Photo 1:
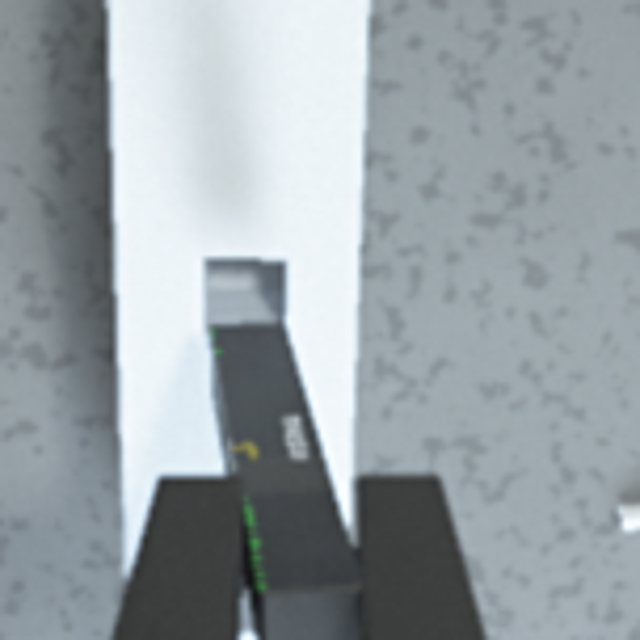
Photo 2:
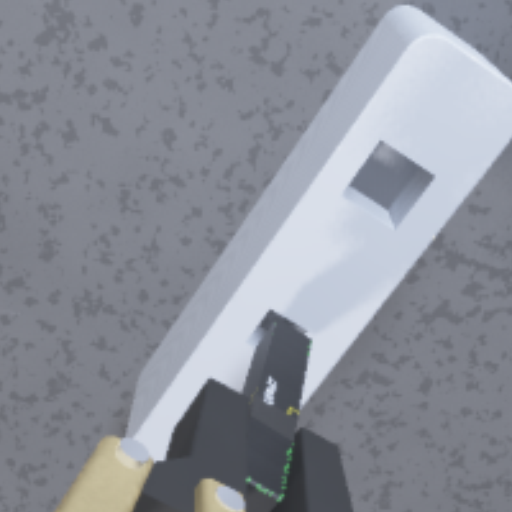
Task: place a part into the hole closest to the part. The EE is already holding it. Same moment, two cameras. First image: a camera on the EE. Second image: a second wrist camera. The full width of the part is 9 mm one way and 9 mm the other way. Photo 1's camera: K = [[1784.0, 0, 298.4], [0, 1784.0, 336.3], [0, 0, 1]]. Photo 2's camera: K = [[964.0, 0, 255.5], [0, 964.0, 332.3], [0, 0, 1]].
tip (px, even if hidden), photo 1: (247, 356)
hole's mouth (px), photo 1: (245, 296)
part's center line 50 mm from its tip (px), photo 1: (299, 576)
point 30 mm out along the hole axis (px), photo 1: (237, 417)
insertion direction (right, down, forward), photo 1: [0.00, -0.45, 0.90]
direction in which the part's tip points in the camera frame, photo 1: [-0.12, -0.39, 0.91]
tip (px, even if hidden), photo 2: (283, 342)
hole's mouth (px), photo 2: (276, 336)
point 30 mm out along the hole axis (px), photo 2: (279, 404)
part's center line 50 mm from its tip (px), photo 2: (252, 471)
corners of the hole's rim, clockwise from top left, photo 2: (270, 308), (308, 330), (282, 364), (245, 342)
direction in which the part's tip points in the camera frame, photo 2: [0.13, -0.43, 0.89]
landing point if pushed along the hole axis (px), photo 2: (282, 324)
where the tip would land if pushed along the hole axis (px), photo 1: (249, 322)
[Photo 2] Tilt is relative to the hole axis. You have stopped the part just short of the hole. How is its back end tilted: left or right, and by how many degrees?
Left, 8°
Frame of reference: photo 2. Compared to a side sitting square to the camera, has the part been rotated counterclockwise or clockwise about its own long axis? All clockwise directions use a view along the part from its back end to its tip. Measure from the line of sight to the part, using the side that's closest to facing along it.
clockwise
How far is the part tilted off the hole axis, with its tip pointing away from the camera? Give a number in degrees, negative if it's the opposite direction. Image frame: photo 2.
1
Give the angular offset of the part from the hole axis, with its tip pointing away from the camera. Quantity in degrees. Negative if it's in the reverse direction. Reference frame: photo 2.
1
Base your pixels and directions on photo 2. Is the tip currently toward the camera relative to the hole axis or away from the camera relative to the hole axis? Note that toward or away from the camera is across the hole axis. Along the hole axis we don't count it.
toward
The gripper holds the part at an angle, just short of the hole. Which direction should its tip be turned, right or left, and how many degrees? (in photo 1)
Right, 7 degrees
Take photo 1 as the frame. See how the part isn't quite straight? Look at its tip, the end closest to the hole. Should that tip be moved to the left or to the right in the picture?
Right
